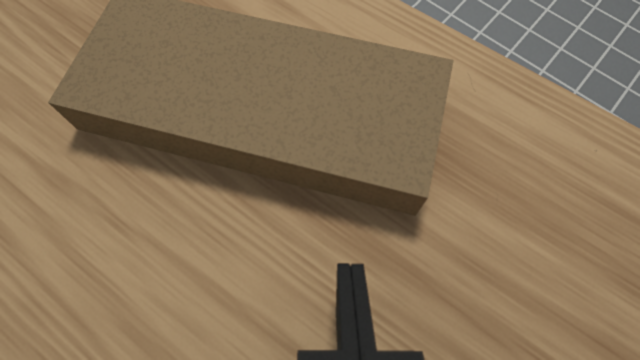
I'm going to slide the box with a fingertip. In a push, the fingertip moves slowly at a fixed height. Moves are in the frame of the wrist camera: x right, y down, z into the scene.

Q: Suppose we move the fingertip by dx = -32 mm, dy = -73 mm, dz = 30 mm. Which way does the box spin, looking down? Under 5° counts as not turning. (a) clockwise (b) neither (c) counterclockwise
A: c

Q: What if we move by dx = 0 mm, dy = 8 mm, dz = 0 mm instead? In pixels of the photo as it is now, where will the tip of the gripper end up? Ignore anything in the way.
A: (349, 310)

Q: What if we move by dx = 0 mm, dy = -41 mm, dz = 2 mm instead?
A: (348, 168)
